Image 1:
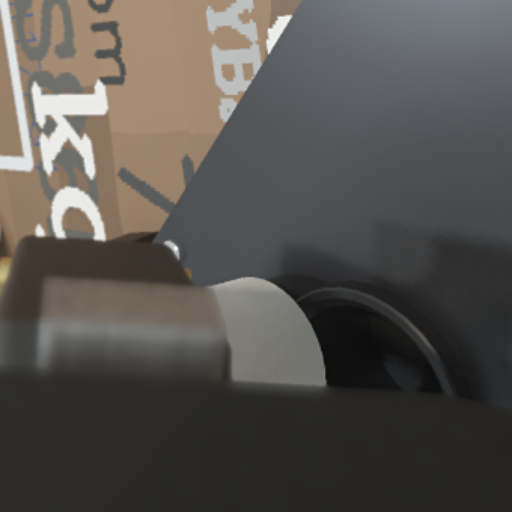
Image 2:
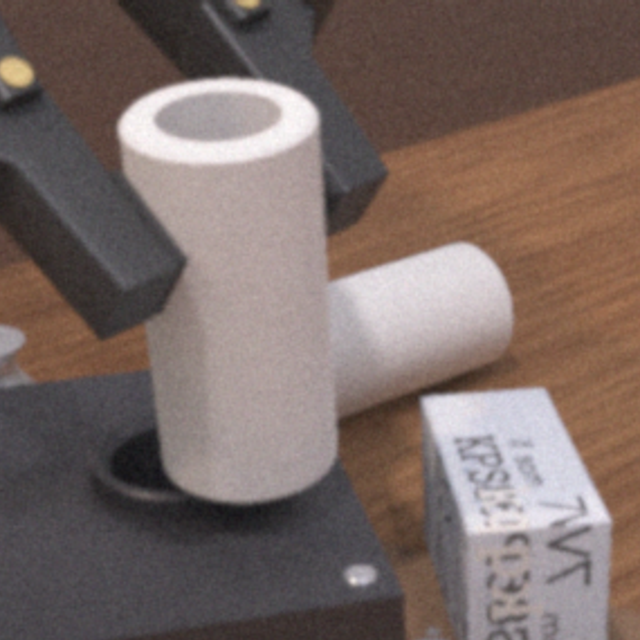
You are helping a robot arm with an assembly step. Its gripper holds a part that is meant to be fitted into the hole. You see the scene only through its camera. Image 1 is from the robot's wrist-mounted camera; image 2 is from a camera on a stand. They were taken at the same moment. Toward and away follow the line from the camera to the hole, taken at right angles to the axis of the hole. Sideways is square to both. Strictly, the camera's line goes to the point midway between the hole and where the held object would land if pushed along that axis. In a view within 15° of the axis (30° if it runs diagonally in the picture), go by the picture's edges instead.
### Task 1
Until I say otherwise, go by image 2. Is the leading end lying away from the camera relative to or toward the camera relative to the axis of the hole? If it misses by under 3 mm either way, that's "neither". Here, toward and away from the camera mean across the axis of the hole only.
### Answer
toward

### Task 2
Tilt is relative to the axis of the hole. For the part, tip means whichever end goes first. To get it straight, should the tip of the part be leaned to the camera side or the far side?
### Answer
Lean it 7° to the camera side.

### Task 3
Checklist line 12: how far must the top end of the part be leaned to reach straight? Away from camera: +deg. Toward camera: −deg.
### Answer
7°

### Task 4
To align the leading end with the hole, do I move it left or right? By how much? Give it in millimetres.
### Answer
left, 9.1 mm
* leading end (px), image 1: [263, 357]
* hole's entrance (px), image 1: [359, 393]
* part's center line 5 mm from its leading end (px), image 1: [242, 364]
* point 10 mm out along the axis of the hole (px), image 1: [323, 418]
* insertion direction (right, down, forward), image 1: [0.76, -0.18, 0.63]
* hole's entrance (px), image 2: [194, 447]
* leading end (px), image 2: [250, 451]
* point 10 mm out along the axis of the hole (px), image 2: [189, 393]
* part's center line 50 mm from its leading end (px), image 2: [222, 161]
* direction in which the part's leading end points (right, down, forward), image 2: [0.01, 0.79, 0.61]
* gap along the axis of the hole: 5.3 mm
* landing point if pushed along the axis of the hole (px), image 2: [252, 480]
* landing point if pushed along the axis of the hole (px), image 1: [282, 346]

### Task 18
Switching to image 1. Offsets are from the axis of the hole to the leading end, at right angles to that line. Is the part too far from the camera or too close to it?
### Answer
Too far from the camera, by 10.0 mm.

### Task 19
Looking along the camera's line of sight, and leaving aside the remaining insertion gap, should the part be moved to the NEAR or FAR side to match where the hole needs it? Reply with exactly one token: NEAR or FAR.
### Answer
NEAR

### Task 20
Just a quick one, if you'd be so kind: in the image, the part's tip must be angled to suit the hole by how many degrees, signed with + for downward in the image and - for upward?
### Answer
-7°

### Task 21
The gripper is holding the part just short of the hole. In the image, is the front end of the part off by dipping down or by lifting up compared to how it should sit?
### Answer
down
